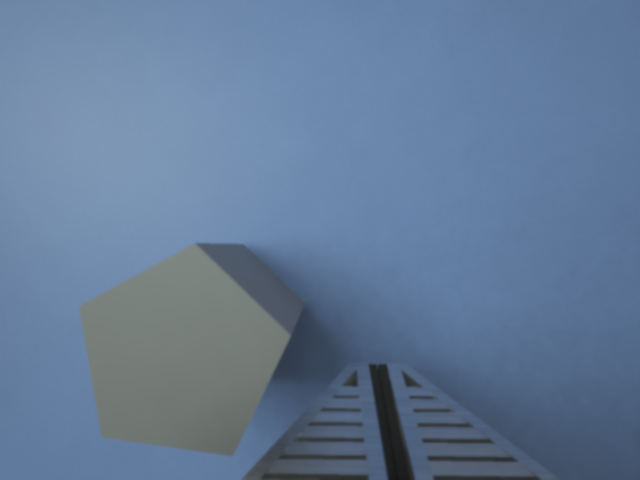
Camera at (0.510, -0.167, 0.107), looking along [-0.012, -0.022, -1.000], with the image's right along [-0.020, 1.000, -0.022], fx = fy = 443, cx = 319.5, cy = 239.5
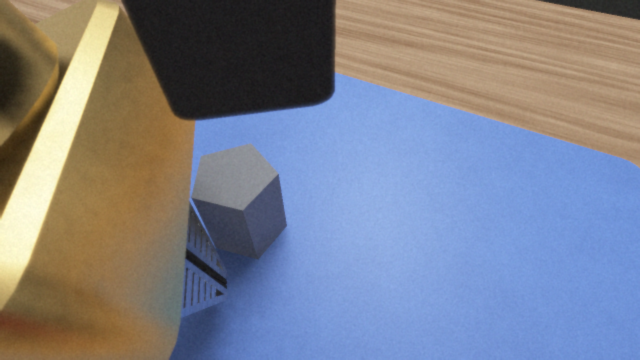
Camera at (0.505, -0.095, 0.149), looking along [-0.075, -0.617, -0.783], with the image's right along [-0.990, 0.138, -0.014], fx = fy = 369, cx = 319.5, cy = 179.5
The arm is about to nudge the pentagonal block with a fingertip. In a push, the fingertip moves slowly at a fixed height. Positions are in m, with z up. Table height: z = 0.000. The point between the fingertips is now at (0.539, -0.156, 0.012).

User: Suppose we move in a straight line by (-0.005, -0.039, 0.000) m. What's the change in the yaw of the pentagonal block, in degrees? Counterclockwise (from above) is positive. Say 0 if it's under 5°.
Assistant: -63

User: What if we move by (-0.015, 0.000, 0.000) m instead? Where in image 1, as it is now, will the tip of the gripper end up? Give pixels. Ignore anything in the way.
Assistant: (377, 314)
